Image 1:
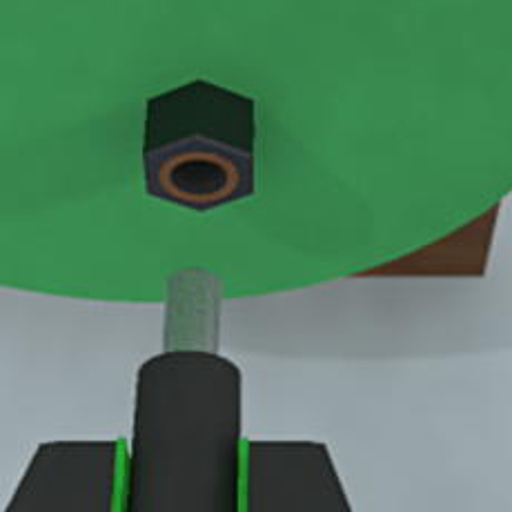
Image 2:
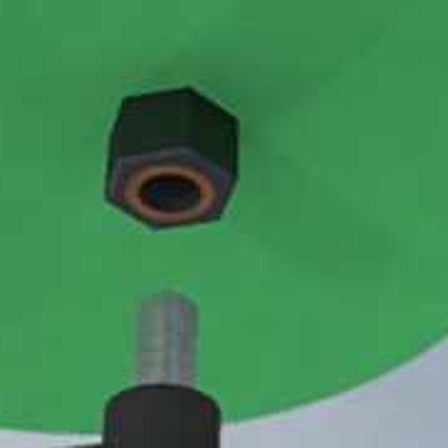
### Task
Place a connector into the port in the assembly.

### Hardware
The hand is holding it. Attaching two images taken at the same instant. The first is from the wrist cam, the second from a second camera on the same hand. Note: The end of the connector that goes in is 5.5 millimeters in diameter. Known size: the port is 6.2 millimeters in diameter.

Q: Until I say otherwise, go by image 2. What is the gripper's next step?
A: It's lined up and straight, so guide it straight in.
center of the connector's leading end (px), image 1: x=194, y=277
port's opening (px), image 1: x=198, y=177
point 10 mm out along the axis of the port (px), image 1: x=195, y=255
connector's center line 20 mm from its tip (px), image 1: x=185, y=469
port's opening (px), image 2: x=170, y=193
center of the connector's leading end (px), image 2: x=167, y=303
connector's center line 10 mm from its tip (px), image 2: x=163, y=402
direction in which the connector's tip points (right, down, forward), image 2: [0.00, -0.73, 0.68]
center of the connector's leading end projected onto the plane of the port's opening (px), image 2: x=172, y=193
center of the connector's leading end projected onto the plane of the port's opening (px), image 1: x=198, y=178

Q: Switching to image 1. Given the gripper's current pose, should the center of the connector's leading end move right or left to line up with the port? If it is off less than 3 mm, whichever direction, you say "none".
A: none
